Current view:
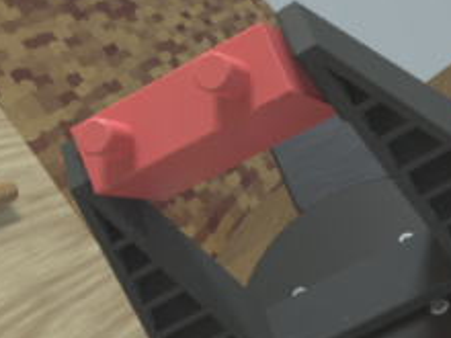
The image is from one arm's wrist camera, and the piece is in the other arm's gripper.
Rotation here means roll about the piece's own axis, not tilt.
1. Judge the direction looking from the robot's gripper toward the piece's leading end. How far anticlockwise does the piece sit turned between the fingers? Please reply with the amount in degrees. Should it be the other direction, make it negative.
4
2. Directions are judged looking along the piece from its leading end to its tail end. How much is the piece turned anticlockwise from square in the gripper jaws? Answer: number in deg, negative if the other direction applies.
-4
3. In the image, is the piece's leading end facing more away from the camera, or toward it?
Toward
